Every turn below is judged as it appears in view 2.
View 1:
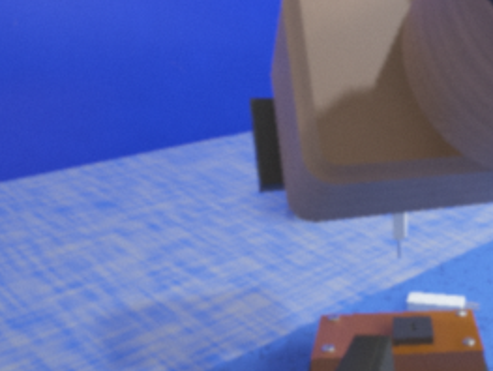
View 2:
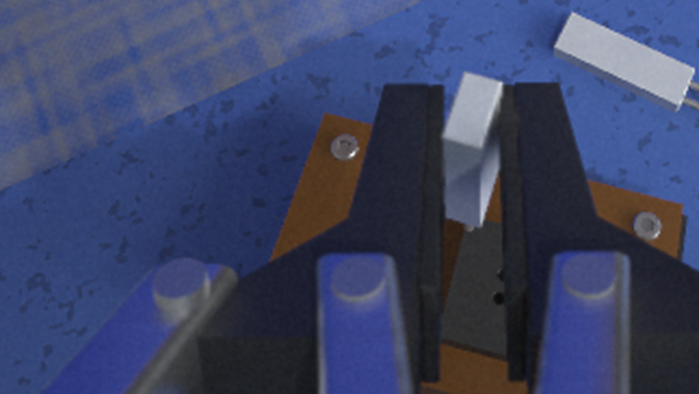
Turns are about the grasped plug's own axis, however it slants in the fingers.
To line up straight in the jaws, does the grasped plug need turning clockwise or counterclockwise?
counterclockwise
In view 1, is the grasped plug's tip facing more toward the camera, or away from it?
away
